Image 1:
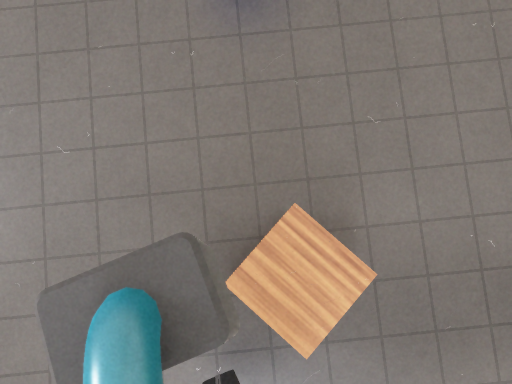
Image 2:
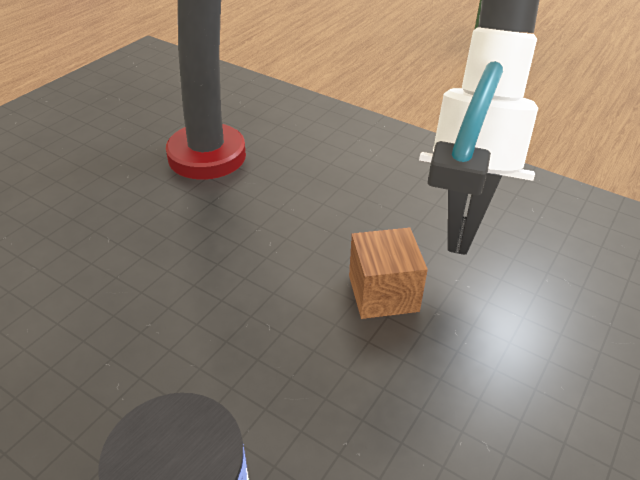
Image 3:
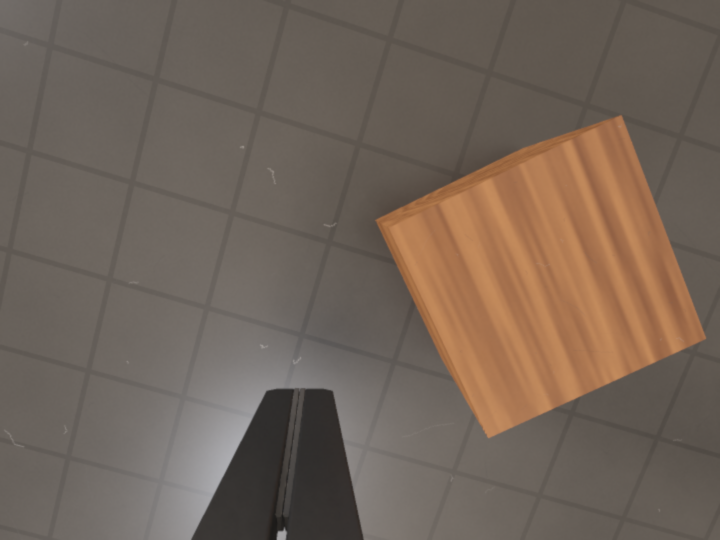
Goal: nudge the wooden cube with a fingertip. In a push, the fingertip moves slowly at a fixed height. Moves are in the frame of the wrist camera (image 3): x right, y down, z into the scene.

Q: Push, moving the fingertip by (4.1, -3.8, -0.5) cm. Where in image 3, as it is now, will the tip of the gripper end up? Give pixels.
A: (466, 244)

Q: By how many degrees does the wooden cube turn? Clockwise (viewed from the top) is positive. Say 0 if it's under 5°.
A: 15

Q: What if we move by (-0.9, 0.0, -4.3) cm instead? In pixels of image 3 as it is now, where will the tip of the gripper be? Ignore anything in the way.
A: (207, 469)
